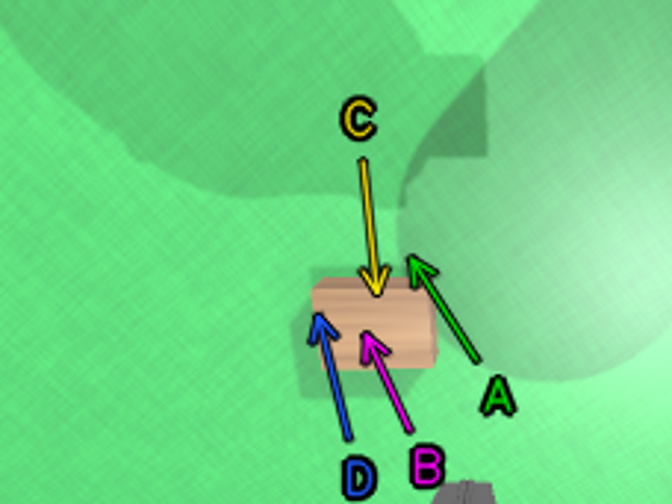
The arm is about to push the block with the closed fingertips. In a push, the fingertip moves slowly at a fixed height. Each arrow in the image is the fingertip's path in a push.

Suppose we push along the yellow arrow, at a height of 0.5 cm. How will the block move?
It slides along with almost no turn.
